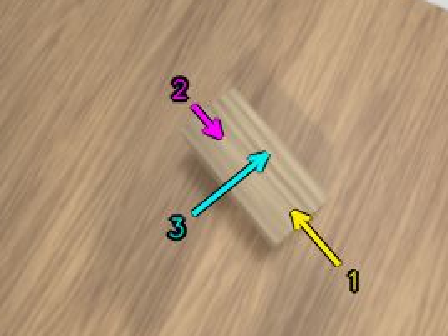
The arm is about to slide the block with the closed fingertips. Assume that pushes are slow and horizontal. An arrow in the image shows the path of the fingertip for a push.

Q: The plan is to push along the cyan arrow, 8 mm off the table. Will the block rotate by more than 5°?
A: Yes
